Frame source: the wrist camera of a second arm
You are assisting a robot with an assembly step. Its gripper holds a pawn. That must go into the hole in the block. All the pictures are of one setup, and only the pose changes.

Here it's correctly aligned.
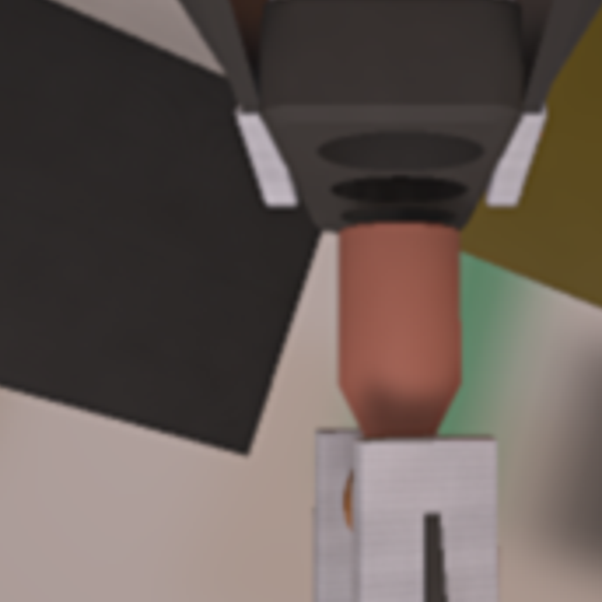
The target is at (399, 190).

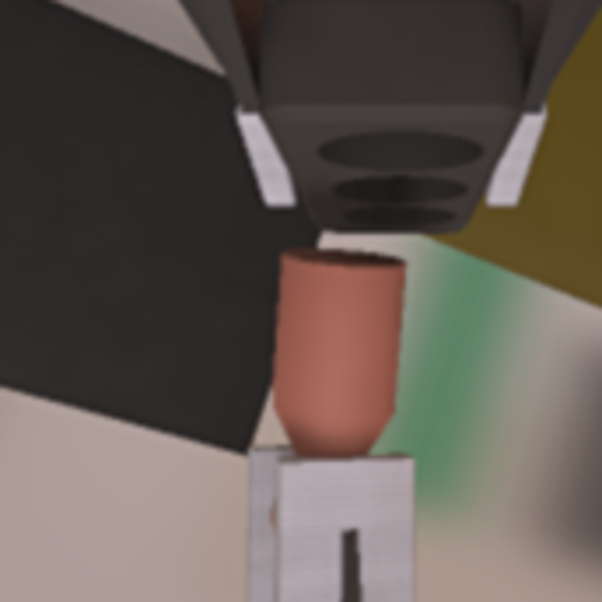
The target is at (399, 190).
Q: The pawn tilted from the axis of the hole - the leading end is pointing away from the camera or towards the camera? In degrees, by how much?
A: 14° towards
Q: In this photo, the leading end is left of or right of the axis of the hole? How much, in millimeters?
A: 11 mm left

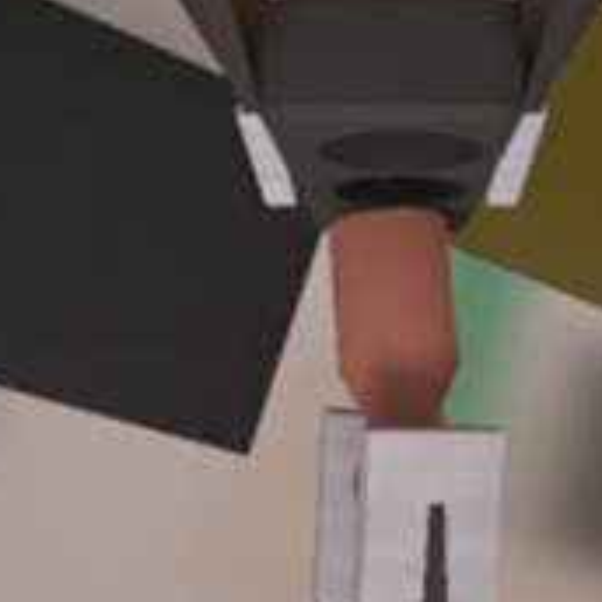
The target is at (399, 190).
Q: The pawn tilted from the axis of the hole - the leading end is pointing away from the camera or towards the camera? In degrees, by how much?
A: 5° away
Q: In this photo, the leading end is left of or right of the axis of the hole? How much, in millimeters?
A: 3 mm left

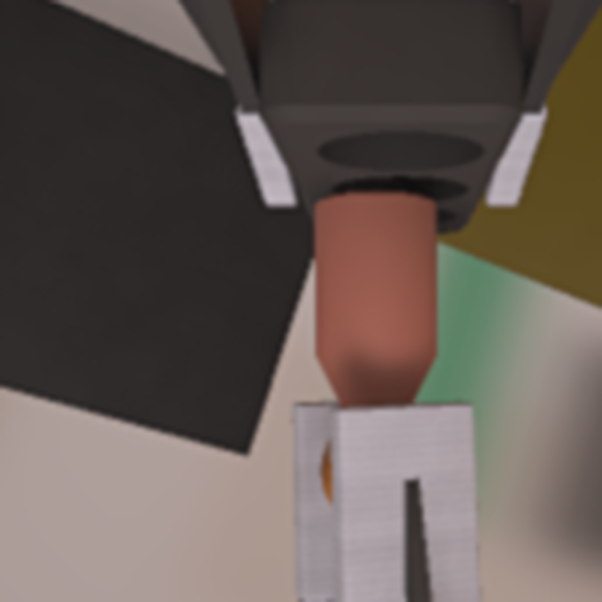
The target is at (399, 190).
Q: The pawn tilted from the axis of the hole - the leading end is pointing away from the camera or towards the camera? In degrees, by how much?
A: 1° away
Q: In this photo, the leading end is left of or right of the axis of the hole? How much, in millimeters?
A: 5 mm left

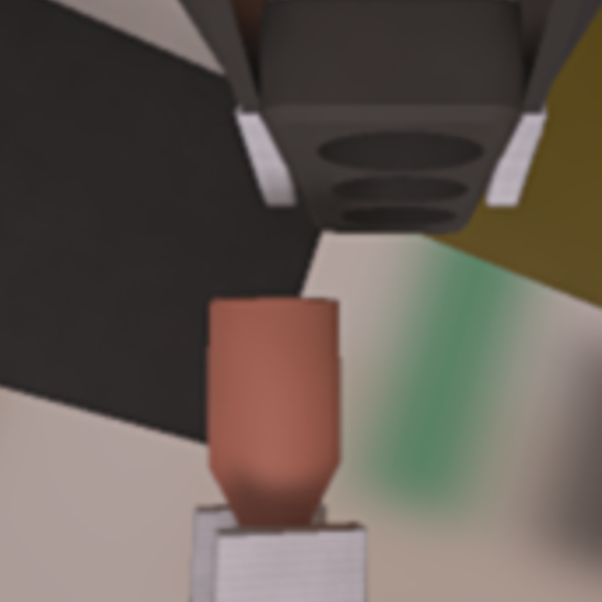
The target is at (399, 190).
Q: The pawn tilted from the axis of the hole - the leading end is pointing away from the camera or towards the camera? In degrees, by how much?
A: 2° towards
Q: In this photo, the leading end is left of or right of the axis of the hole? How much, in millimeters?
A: 24 mm left

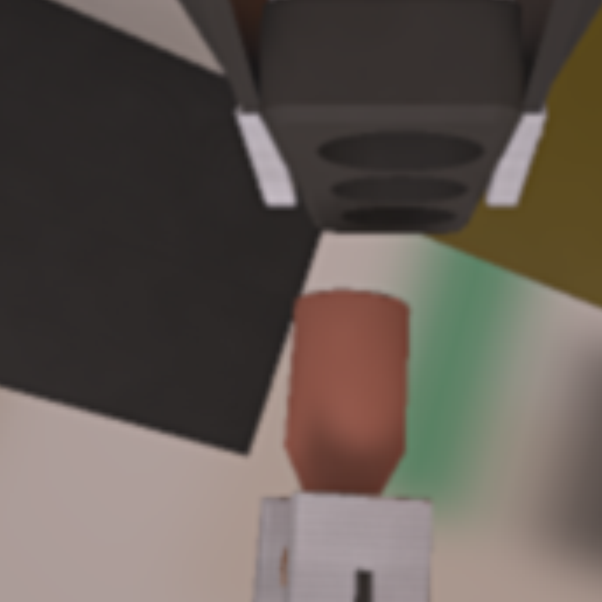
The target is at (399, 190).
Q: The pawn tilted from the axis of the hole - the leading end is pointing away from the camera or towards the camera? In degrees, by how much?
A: 11° away
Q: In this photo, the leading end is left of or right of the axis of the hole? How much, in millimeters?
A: 10 mm left
